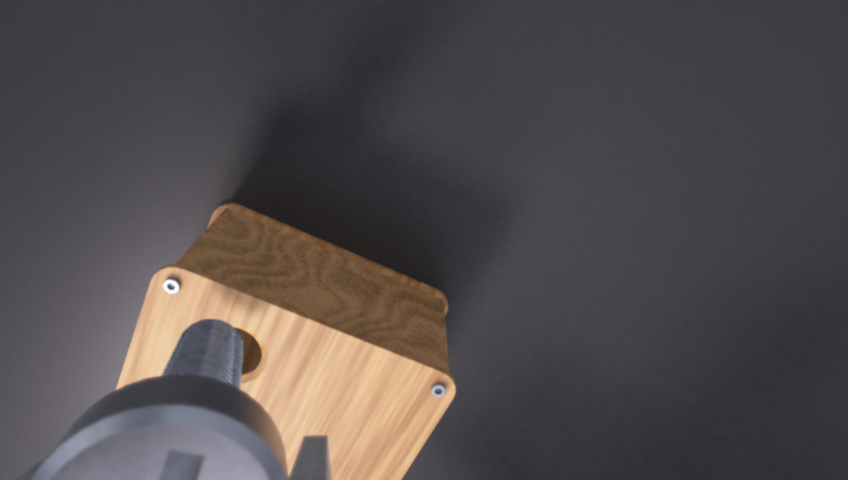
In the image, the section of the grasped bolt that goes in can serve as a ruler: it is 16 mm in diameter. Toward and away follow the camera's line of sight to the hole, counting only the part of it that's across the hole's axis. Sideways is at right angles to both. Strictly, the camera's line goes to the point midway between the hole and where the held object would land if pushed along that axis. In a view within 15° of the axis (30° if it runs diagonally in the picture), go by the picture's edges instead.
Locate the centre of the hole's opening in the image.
(230, 353)
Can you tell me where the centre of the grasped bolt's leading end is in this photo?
(210, 348)
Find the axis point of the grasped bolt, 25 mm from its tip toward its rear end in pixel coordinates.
(200, 382)
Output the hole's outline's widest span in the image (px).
61
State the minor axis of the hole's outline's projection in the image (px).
48
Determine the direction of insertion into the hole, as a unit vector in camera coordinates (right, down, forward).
[0.01, -0.41, 0.91]
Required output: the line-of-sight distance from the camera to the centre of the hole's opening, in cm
16.3 cm
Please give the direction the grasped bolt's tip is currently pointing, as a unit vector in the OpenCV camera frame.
[-0.28, -0.09, 0.96]
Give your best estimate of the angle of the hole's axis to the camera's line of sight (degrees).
40
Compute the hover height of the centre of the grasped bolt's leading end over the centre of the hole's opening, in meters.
0.0113
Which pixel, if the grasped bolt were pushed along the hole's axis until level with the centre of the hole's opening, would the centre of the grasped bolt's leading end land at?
(225, 323)
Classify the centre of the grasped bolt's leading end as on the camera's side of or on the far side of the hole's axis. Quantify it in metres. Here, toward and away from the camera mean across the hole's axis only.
0.0083 m to the camera's side
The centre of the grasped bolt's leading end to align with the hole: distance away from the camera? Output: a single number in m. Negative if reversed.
0.0083
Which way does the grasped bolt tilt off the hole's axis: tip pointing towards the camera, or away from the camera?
Away
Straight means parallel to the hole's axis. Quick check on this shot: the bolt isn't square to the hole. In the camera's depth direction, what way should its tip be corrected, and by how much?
Toward the camera, 24°
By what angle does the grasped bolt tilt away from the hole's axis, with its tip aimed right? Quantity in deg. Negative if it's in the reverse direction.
-5
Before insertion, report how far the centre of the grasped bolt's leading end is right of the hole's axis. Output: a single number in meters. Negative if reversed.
-0.0053
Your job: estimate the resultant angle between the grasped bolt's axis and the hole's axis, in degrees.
25
